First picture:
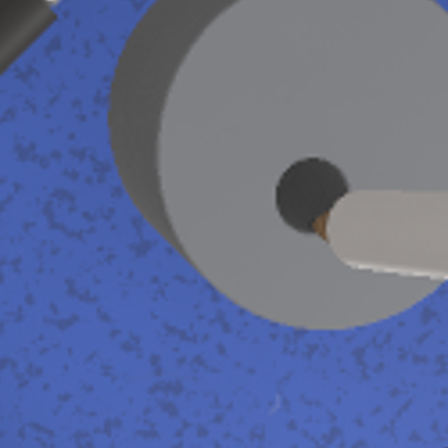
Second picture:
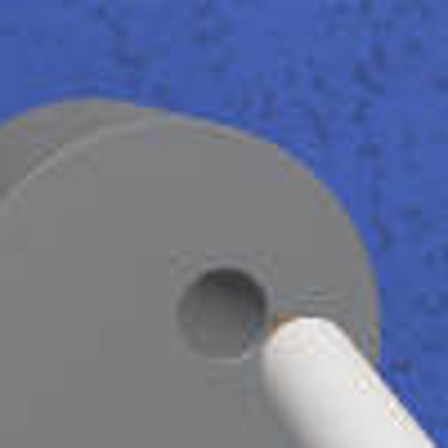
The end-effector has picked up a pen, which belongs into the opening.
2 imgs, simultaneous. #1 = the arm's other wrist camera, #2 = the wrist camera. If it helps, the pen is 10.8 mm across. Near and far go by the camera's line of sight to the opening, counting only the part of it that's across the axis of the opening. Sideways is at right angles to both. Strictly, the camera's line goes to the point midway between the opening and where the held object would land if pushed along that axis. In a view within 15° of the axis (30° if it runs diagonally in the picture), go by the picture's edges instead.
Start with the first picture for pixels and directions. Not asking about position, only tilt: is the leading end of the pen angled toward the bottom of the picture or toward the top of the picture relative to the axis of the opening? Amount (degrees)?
9.9° down
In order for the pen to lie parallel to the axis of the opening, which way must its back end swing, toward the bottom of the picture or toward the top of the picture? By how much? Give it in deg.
9.9° down
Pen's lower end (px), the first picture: (312, 225)
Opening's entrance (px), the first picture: (312, 195)
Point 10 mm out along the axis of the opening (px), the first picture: (331, 207)
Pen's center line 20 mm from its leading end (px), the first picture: (363, 229)
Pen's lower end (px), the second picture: (276, 318)
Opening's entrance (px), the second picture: (224, 315)
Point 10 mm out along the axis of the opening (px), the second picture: (249, 328)
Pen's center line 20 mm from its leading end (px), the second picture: (307, 363)
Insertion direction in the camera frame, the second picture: [-0.40, -0.14, 0.91]
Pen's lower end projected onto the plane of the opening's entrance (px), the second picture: (253, 307)
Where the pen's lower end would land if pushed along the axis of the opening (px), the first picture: (295, 214)
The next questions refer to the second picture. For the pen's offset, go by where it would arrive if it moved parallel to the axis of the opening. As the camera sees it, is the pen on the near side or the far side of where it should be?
the far side
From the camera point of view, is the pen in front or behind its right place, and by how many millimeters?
Behind, 3 mm
